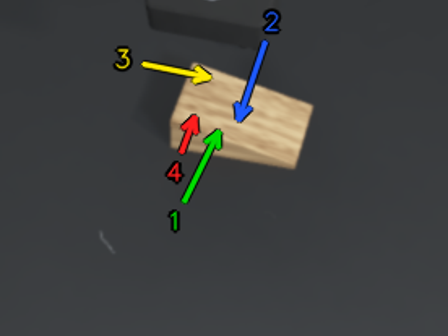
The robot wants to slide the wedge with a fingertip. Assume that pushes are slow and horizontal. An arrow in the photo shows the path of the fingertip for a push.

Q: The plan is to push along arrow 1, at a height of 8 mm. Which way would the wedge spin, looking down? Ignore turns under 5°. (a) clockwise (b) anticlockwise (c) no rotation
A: c
